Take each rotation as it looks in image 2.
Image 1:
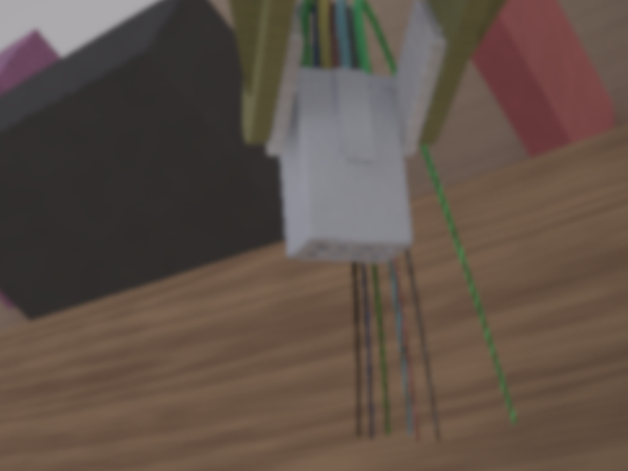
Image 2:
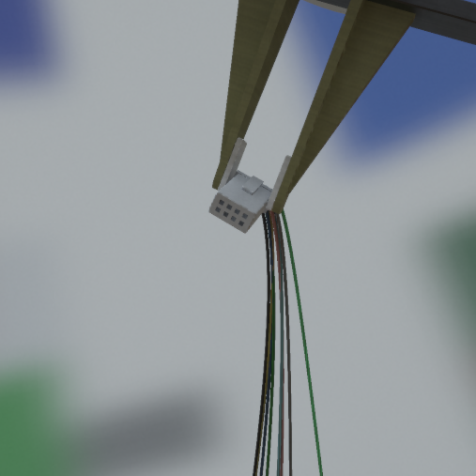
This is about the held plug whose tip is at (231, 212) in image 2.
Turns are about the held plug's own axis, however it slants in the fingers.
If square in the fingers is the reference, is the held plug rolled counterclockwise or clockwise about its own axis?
clockwise

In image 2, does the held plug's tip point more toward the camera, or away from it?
toward
